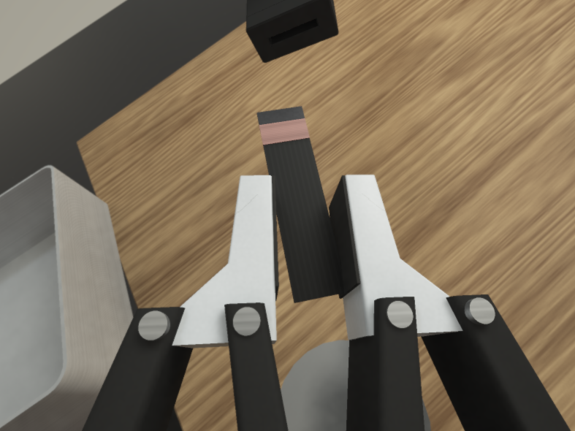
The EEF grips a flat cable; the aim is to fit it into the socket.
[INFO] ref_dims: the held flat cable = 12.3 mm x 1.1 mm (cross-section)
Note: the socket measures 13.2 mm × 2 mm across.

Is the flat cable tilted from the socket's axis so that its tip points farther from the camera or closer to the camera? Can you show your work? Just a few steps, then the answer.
If it were straight, the flat cable would be seen about 46° from end-on
It's seen about 53° from end-on
Its back end leans 53 - 46 = 7° farther from the camera, so its tip points closer to the camera
Final answer: Closer

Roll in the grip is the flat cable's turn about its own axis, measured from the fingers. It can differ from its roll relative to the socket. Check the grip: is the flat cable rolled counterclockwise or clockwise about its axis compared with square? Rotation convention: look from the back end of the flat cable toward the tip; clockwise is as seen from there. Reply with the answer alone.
Counterclockwise

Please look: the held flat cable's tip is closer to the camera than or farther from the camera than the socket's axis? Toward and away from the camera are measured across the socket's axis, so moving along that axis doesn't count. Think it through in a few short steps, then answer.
Tip at (279, 110), socket at (292, 32)
Gap along the axis ≈ 15.9 mm
Pushed straight in, it lands at (277, 69)
Its miss has a component of 35.2 px farther from the camera
Scale that way ≈ 3.29 px/mm
Offset = 35.2 / 3.29 = 10.7 mm
Final answer: Farther

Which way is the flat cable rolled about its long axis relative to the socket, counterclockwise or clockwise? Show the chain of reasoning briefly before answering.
Across its tip, its midline runs from (256, 113) to (301, 107)
Matched to the socket, that would run from (259, 119) to (300, 101)
So it's rolled about 23° clockwise
Final answer: Clockwise

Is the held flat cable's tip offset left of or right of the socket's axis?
Left

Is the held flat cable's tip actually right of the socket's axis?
No

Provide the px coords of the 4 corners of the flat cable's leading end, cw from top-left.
(256, 112), (301, 105), (301, 108), (257, 115)

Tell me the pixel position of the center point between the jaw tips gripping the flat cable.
(304, 192)

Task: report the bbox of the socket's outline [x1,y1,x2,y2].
[268, 19, 318, 45]

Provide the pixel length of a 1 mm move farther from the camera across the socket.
3.7

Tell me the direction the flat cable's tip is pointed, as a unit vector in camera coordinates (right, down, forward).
[-0.20, -0.93, 0.30]

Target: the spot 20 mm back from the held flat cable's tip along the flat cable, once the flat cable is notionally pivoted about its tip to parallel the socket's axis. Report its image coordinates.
(281, 173)
